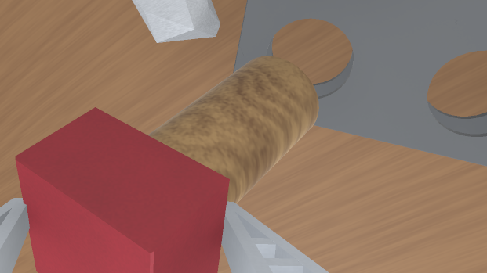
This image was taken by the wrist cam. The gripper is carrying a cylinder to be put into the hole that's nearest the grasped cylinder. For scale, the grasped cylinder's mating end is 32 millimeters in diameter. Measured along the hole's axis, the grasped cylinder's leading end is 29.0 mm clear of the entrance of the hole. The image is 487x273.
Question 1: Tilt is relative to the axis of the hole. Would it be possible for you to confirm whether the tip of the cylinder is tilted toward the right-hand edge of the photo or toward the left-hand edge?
It is tilted toward the right-hand edge.

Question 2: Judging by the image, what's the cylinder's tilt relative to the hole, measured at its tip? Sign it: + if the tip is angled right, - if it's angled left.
19°

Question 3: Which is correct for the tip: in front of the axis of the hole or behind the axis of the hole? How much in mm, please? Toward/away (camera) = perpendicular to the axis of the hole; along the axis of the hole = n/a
Behind, 8 mm

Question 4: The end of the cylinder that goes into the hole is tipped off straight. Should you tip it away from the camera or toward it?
away

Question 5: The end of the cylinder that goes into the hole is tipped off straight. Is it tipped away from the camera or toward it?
toward

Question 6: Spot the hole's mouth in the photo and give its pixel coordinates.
[308, 60]

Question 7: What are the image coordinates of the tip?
[275, 97]

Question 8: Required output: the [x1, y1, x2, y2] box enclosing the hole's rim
[265, 18, 353, 99]

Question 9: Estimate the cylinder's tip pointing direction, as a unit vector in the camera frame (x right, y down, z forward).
[0.66, -0.43, 0.62]

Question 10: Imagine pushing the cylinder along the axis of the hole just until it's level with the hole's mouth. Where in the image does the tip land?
[284, 74]

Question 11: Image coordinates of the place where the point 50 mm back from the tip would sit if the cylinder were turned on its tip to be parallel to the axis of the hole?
[254, 157]
